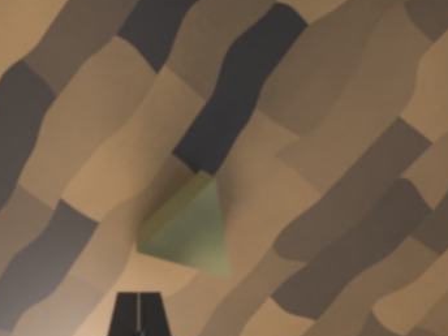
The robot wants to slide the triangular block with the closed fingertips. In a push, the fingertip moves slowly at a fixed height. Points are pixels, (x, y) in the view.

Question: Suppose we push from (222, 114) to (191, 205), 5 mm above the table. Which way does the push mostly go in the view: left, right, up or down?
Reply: down

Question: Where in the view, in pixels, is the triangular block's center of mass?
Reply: (188, 227)

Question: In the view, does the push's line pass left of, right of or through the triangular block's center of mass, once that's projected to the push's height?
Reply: Through it

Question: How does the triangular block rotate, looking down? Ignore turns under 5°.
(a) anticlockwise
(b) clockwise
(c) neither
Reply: c
